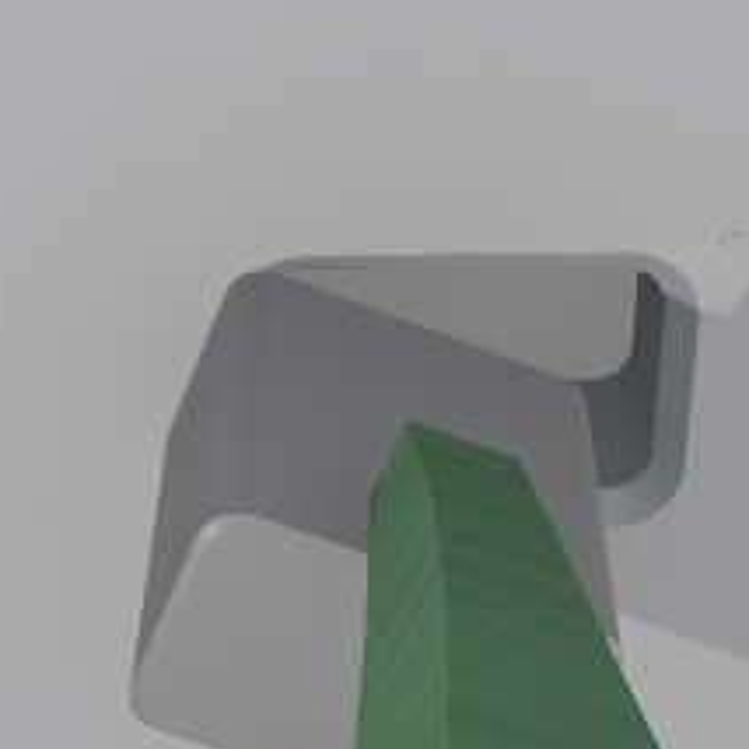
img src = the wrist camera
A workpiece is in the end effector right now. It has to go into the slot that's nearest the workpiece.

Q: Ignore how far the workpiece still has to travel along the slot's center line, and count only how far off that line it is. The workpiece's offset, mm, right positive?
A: -4.8 mm
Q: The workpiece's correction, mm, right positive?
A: 4.8 mm
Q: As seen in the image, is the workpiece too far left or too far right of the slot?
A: Too far left
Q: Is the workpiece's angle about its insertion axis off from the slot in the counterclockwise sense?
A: No.
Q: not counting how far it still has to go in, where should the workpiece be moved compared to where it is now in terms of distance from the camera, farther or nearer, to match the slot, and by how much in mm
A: nearer, 1.1 mm
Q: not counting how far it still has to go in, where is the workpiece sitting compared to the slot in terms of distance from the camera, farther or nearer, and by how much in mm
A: farther, 1.1 mm
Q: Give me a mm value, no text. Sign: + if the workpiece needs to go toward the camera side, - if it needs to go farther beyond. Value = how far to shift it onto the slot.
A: 1.1
